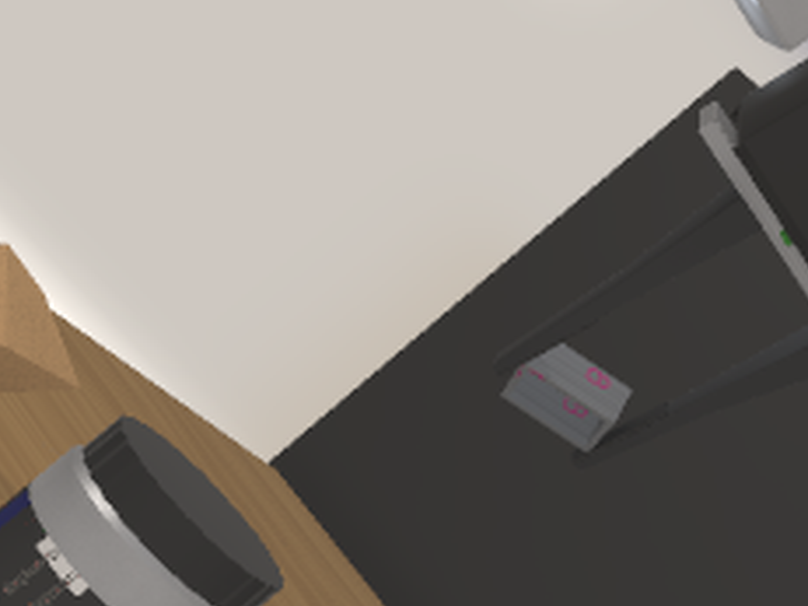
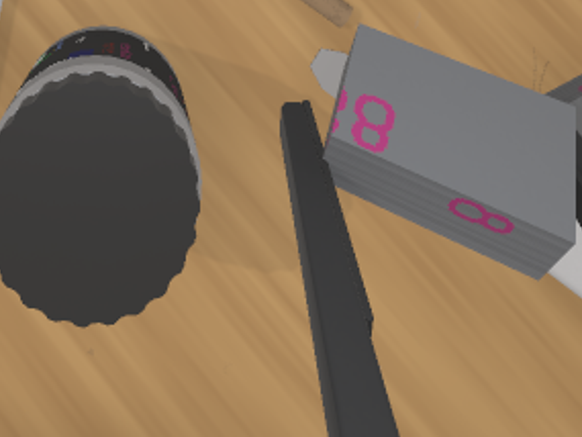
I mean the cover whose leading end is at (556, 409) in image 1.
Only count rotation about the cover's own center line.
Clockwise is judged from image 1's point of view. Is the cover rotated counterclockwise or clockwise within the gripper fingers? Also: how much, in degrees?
counterclockwise, 25°

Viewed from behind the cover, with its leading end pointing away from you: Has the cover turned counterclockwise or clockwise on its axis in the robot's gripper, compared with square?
clockwise
